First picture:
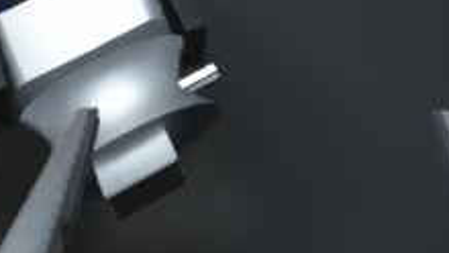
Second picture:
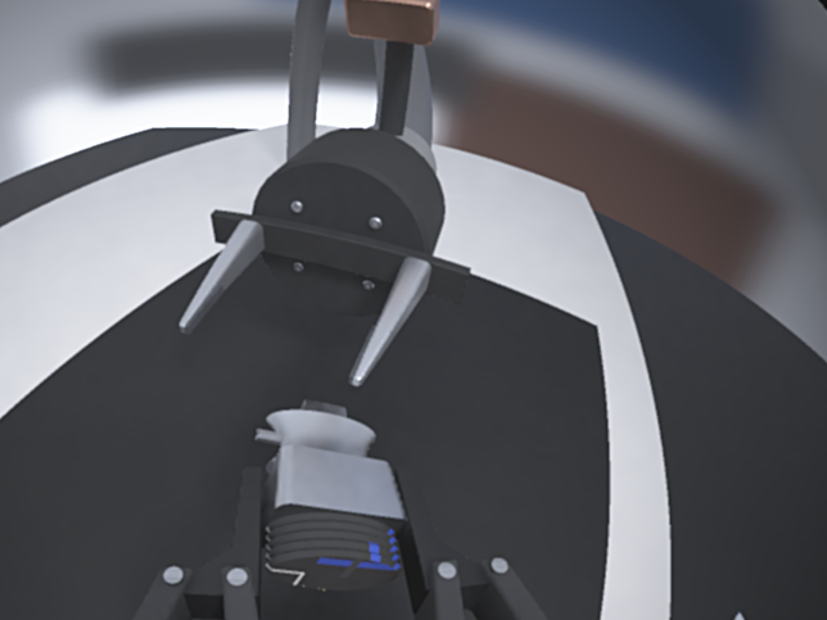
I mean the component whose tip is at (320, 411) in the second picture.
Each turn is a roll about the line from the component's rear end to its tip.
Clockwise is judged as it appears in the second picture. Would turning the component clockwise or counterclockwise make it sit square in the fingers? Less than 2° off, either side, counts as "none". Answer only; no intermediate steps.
counterclockwise
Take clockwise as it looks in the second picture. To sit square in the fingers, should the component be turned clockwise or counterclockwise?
counterclockwise
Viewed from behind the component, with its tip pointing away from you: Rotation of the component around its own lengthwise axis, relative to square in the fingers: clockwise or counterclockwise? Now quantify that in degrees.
15° clockwise
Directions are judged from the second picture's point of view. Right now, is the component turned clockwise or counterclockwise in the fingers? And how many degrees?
15° clockwise
